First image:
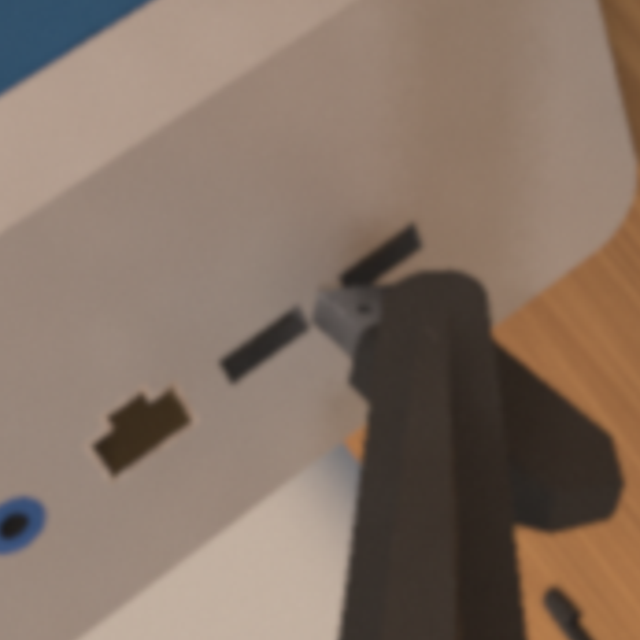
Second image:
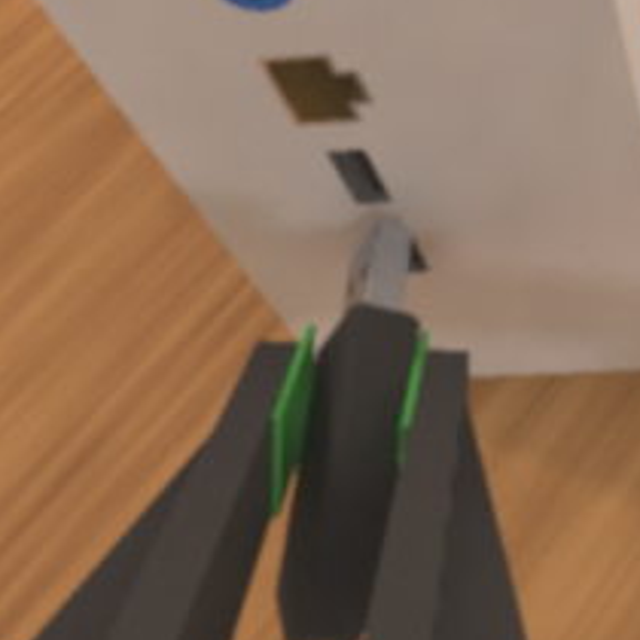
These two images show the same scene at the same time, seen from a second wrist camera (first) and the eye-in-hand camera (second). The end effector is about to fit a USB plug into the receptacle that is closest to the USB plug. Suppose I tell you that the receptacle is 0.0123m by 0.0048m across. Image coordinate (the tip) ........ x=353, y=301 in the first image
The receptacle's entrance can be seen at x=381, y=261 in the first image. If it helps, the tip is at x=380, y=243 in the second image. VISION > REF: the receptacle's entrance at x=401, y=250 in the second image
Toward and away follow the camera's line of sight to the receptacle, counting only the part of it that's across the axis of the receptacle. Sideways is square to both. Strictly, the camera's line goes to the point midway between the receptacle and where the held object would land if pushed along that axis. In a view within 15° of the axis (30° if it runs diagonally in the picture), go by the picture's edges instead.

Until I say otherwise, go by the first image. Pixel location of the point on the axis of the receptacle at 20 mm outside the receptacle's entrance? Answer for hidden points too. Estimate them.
x=473, y=337

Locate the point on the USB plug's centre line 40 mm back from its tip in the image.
x=551, y=476

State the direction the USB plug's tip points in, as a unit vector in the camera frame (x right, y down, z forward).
[-0.57, -0.46, 0.68]

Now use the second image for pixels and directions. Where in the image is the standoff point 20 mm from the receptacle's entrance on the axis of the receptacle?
x=381, y=400

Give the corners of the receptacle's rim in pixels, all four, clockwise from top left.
x=370, y=228, x=406, y=226, x=430, y=271, x=396, y=273

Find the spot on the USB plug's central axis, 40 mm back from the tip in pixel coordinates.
x=331, y=585

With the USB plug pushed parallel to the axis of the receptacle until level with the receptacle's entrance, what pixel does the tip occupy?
x=383, y=227

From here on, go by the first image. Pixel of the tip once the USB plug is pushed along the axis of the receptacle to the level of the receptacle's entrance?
x=343, y=292

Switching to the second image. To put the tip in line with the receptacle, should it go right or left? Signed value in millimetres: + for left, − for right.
-2.7

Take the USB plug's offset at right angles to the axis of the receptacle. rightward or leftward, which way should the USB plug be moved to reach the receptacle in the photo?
rightward

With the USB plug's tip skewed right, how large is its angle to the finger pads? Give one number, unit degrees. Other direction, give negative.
0

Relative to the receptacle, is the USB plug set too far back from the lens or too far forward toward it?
Too far forward toward the lens, 5.8 mm.

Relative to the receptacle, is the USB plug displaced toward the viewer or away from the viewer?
Toward the viewer

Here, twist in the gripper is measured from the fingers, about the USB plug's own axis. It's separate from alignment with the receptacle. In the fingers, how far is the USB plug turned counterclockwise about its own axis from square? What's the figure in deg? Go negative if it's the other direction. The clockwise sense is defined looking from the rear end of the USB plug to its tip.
-22

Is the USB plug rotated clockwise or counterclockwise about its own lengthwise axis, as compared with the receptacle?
clockwise

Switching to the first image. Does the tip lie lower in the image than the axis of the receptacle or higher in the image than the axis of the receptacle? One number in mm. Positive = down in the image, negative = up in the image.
6.2

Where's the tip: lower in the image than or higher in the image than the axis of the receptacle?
lower
